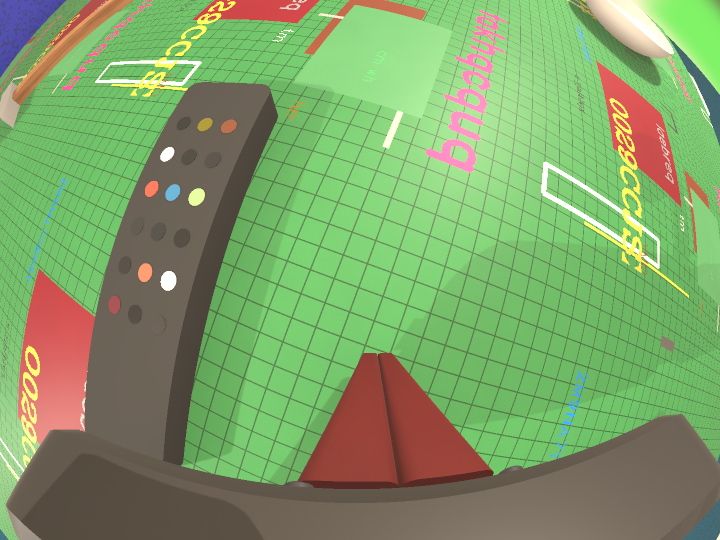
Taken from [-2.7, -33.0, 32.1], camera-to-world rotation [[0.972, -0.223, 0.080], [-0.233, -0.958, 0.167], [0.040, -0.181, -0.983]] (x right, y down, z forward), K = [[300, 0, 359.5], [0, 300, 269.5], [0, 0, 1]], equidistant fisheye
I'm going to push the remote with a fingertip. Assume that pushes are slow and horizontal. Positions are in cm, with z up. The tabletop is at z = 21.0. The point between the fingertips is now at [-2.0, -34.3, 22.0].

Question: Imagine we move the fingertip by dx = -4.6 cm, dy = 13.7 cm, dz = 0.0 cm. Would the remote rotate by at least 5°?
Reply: Yes.

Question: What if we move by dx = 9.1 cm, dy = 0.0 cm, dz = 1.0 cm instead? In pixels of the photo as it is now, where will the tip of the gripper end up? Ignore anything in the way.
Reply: [595, 287]
